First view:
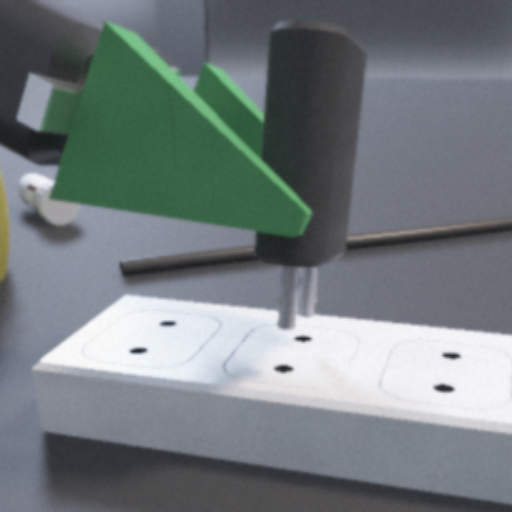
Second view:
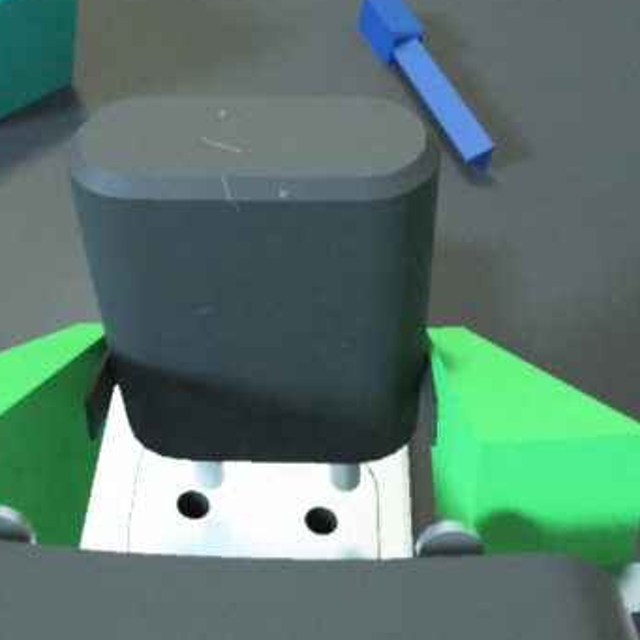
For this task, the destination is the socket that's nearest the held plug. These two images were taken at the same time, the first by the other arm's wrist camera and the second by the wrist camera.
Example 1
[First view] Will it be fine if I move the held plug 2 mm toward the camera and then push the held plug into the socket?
Not yet. That move goes the wrong way. Tilt the held plug's top 4° left and 11° toward the camera, pivoting on its tip. Shift the held plug 2 mm away from the camera. Then slide it straight in.
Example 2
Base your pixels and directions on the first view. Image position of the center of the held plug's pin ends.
(296, 322)
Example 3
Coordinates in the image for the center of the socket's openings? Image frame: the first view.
(293, 353)
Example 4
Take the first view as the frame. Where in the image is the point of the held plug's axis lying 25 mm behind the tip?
(305, 214)
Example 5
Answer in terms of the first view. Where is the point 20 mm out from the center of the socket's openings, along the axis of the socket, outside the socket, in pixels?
(295, 274)
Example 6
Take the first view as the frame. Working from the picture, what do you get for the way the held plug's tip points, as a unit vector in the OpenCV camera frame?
[-0.08, 0.94, 0.35]
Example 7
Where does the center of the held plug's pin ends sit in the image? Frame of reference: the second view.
(277, 481)
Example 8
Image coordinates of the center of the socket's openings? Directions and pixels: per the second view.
(257, 513)
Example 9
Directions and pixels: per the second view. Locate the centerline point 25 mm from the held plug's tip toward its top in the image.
(268, 371)
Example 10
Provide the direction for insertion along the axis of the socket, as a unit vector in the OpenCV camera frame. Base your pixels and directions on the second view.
[-0.20, 0.80, 0.57]
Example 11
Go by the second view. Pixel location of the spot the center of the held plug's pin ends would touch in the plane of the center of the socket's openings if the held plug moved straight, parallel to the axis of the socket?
(268, 510)
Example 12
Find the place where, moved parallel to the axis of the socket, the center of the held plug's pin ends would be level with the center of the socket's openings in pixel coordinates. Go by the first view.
(295, 356)
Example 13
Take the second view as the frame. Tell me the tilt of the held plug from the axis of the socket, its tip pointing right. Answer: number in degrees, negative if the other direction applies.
12
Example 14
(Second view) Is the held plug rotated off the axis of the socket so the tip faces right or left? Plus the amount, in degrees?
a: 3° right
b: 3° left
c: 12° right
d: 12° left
c
